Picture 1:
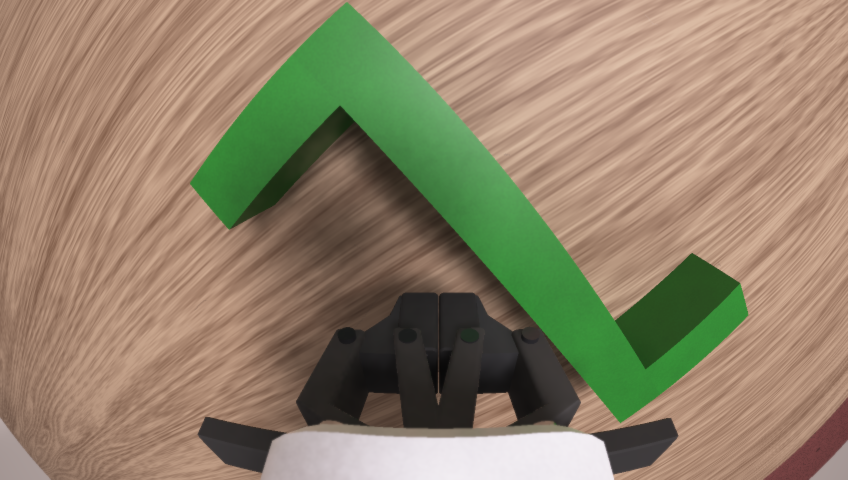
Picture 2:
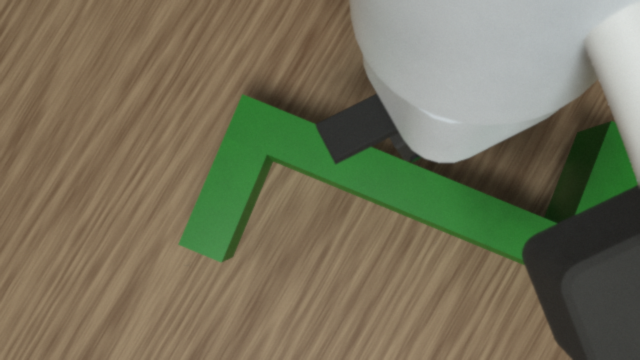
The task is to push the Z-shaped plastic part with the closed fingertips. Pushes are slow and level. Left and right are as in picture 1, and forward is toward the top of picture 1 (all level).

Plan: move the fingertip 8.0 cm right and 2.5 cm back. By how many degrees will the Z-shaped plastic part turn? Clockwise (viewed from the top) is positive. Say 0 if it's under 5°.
-15

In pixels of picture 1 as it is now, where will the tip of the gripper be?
[648, 367]

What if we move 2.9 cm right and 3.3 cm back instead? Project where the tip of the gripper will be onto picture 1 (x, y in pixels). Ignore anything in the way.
[518, 396]
